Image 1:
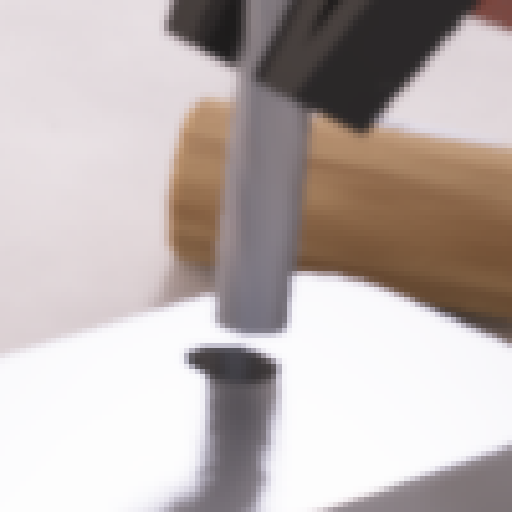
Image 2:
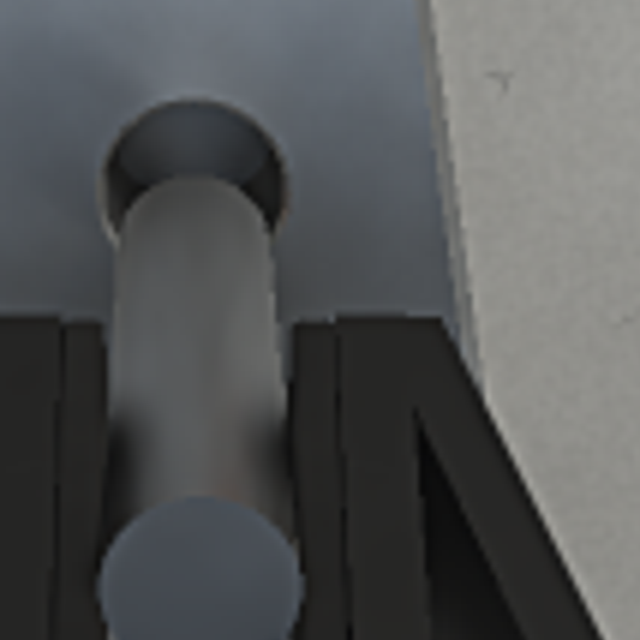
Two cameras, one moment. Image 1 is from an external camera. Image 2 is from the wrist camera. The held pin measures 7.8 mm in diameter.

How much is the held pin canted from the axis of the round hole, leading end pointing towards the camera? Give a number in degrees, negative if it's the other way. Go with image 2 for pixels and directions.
0
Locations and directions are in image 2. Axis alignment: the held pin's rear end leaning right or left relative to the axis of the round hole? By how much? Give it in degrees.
0 degrees
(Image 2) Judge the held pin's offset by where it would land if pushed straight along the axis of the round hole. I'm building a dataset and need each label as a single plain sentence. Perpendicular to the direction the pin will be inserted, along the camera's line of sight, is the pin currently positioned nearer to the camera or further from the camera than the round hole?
It is positioned further from the camera.
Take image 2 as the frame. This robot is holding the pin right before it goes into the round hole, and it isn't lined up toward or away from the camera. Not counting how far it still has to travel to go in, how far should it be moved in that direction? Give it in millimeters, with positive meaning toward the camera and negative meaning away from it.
+1.7 mm
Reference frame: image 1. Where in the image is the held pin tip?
(250, 323)
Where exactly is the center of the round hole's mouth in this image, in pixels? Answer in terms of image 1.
(232, 362)
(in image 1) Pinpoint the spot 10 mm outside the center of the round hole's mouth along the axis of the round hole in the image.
(242, 269)
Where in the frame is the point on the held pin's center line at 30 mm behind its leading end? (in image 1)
(280, 39)
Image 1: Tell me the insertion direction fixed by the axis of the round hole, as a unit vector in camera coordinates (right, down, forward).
[-0.05, 0.96, 0.29]
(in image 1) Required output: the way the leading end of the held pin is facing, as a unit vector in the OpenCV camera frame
[-0.05, 0.96, 0.29]
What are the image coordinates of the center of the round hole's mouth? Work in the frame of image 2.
(193, 192)
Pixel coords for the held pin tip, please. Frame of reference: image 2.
(193, 247)
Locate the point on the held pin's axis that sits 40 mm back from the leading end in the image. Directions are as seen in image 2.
(200, 576)
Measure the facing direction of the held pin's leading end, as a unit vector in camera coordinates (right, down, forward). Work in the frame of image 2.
[0.00, -0.38, 0.93]
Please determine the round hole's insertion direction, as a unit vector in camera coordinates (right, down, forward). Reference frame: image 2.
[0.00, -0.38, 0.93]
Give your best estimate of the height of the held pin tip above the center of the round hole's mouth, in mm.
4.0 mm
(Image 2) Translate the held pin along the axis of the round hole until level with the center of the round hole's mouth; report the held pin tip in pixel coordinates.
(193, 223)
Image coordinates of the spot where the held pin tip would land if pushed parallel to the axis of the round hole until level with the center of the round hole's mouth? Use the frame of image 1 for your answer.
(246, 360)
